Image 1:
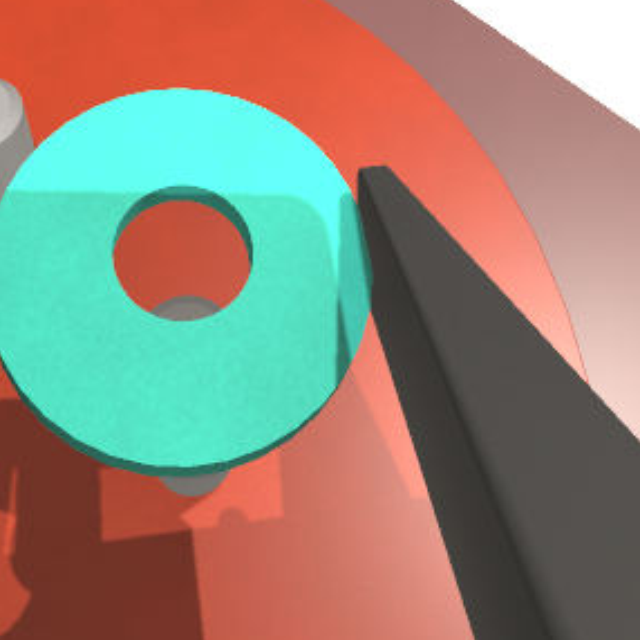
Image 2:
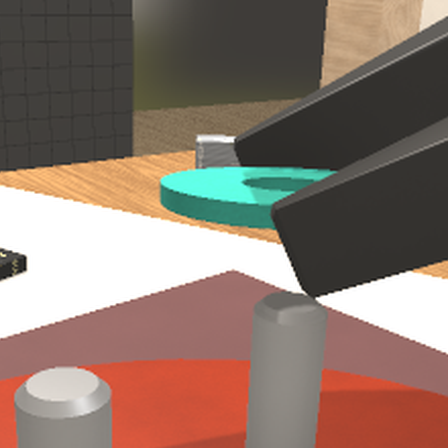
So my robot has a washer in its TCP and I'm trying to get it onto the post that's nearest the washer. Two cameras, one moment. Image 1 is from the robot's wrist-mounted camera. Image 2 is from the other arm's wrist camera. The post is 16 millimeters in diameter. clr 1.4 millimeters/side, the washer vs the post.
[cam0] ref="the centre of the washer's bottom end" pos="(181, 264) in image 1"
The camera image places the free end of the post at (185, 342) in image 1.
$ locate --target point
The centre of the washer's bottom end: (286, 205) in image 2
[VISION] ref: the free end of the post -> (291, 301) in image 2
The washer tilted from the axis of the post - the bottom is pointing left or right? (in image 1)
Left

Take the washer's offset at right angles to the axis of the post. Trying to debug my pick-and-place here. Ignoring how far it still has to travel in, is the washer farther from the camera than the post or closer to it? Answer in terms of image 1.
Farther

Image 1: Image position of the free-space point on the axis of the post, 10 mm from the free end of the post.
(183, 315)

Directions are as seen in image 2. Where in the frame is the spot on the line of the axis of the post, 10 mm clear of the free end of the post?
(294, 257)

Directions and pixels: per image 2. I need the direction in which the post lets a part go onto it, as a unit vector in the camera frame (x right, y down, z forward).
[-0.05, 0.91, 0.41]

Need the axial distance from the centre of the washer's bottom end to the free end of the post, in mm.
21.1

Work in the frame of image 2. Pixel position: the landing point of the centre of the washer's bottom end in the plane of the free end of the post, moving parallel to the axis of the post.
(279, 301)

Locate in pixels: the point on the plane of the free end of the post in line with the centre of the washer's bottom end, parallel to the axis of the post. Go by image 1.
(185, 326)

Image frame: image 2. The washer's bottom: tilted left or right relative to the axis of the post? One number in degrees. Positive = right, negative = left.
1

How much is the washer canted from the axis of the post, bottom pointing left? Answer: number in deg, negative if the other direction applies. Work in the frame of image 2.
-1
